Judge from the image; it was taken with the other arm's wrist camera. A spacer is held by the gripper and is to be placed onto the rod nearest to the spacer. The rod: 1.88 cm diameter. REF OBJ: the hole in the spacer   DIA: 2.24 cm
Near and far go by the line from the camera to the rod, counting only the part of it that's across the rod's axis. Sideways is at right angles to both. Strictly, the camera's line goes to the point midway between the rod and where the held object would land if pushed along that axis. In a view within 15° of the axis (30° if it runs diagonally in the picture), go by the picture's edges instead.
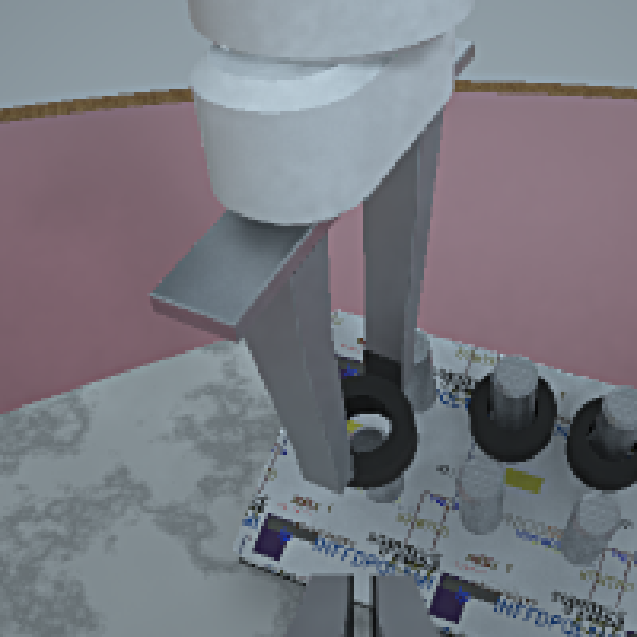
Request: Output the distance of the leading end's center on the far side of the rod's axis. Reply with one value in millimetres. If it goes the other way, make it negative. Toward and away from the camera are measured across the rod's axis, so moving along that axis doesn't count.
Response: -0.7
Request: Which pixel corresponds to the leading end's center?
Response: (367, 440)
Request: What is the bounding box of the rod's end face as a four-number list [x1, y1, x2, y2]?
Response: [348, 427, 386, 463]
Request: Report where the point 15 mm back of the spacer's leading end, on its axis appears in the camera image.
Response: (361, 426)
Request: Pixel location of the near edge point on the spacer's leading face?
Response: (386, 485)
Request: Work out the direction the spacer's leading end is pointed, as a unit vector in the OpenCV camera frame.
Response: [0.15, 0.37, 0.92]
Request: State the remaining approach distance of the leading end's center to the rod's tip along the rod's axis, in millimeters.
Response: Hard to tell at this size: about 0 to 22 mm. A closer look would help.
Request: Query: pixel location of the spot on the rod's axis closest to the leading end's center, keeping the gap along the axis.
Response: (364, 439)
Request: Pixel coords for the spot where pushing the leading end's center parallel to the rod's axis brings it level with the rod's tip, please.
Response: (369, 446)
